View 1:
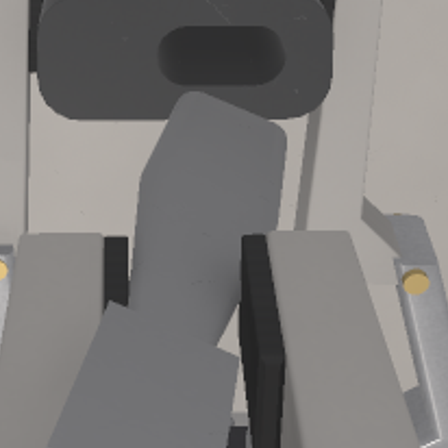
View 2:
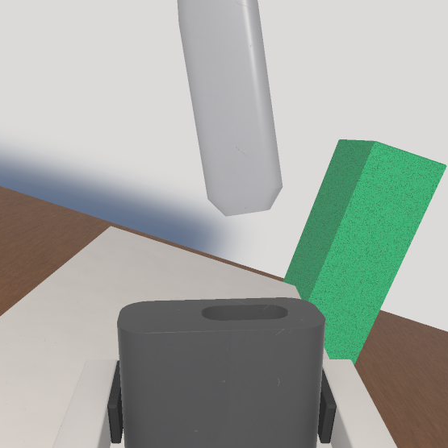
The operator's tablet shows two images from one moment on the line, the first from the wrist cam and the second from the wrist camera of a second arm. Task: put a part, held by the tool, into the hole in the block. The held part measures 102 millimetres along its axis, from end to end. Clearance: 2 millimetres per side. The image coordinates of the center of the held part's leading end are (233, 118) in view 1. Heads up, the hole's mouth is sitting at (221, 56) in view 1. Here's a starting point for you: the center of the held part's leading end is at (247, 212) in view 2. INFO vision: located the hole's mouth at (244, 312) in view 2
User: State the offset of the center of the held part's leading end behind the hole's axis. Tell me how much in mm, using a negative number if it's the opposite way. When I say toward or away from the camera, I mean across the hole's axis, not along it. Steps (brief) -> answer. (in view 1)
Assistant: View 1: leading end at (233, 118), hole at (221, 56)
View 2: leading end at (247, 212), hole at (244, 312)
Let g be the gap along the axis, d the offset away from view 1's camera, and s the offset to the right in view 1
s ≈ -0.6 mm
In view 1 it looks 8.5 mm out along the axis: 0.31 g + 0.95 d = 8.5
In view 2 it looks 20.2 mm out along the axis: 0.94 g - 0.32 d + 0.14 s = 20.2
Solving: g = 22.2 mm, d = 1.7 mm
Answer: 1.7
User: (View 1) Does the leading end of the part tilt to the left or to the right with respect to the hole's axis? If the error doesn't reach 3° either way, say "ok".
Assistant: Right
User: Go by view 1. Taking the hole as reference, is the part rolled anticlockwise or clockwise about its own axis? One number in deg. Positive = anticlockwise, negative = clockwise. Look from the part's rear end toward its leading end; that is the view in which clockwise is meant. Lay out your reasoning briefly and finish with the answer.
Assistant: Across its leading end, its midline runs from (201, 105) to (265, 132)
Matched to the hole, that would run from (198, 117) to (267, 120)
So it's rolled about 21° clockwise
Answer: -21
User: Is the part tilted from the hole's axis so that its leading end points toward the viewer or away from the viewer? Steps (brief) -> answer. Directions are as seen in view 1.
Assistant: Leading end at (233, 118)
50 mm back along its center line: (197, 240)
If it were straight, that would be at (276, 293)
The difference has a component of 66.3 px toward the viewer
At about 9.36 px/mm, that's 66.3 / 9.36 = 7.1 mm
Its rear end leans asin(7.1 / 50) = 8° that way, so its leading end points away from the viewer
Answer: Away
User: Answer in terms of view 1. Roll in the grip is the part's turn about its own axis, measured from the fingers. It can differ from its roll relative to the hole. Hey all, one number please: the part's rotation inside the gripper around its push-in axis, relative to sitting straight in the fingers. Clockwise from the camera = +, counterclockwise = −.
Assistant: 22°
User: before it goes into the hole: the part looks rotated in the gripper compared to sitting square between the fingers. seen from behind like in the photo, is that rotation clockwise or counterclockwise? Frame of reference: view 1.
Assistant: clockwise
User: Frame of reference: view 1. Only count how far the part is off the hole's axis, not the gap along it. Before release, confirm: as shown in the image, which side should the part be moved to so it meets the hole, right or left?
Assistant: Right
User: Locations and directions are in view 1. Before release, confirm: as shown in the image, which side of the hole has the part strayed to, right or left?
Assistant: Left
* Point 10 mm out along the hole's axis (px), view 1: (226, 76)
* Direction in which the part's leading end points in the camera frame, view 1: [0.14, -0.15, 0.98]
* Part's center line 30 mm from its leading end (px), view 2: (224, 56)
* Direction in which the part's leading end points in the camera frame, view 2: [0.17, 0.97, 0.20]
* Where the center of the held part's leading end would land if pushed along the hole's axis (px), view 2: (245, 315)
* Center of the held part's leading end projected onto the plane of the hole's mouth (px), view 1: (220, 68)
